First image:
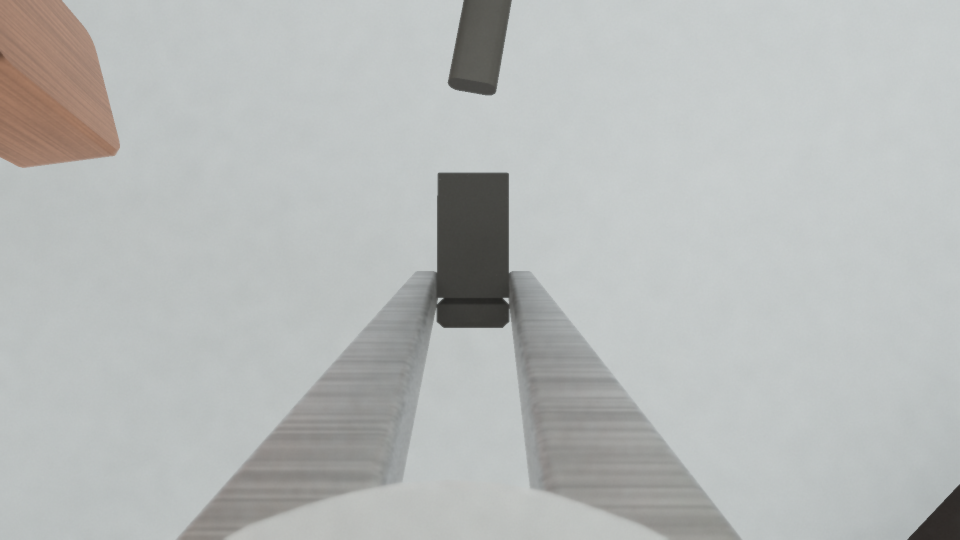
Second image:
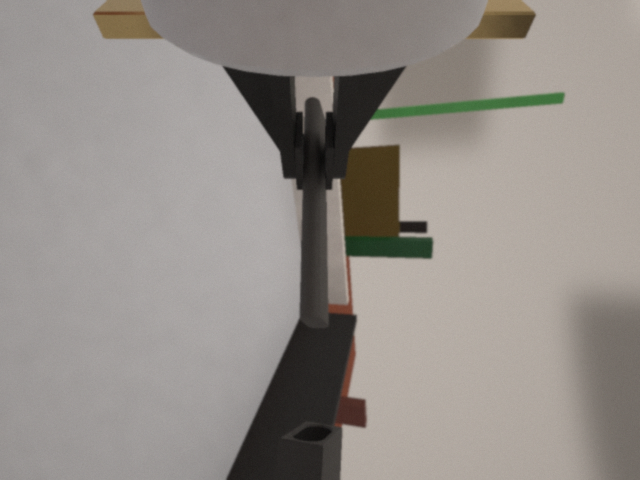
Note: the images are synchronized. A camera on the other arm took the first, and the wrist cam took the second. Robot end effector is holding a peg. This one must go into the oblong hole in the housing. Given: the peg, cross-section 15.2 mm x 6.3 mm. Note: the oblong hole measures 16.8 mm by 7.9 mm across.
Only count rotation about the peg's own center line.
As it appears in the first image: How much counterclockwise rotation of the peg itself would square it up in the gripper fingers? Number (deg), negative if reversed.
-15
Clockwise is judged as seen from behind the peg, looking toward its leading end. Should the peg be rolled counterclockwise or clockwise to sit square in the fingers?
Counterclockwise
